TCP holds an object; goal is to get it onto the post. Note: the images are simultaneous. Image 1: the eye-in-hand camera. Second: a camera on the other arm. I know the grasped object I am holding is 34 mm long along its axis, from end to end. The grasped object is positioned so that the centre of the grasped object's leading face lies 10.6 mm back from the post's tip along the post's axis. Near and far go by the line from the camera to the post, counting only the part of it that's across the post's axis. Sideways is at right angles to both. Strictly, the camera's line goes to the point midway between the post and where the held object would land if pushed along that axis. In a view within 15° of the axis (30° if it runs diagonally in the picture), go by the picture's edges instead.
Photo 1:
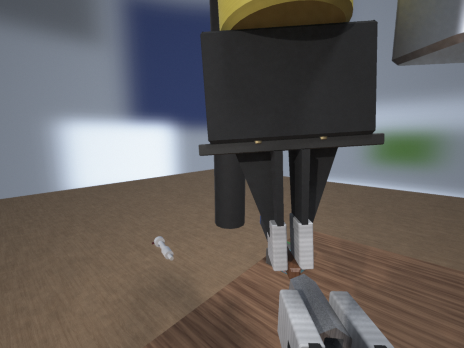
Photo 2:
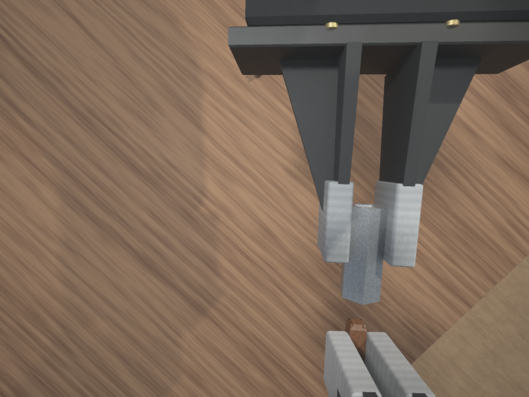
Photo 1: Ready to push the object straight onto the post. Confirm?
Not yet. Twist the object 4.8 deg counterclockwise, as seen from its back end. Then push it straight on.
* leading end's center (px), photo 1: (301, 287)
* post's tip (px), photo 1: (295, 275)
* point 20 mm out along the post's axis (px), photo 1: (308, 299)
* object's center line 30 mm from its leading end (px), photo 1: (327, 337)
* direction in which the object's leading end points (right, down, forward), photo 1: [0.00, -0.10, 1.00]
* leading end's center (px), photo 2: (358, 295)
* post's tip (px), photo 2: (356, 321)
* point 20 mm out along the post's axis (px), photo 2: (360, 271)
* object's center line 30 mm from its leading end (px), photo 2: (364, 216)
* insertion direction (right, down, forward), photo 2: [-0.03, 0.99, 0.12]
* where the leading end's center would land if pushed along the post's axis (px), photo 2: (356, 321)
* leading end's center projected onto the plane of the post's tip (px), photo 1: (295, 275)
